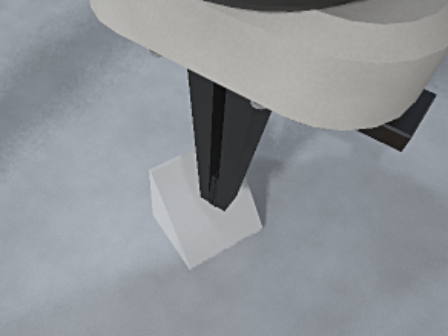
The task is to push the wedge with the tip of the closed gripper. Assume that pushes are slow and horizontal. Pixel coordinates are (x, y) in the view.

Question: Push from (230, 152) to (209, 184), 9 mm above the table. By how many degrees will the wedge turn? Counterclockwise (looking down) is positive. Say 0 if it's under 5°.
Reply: 0
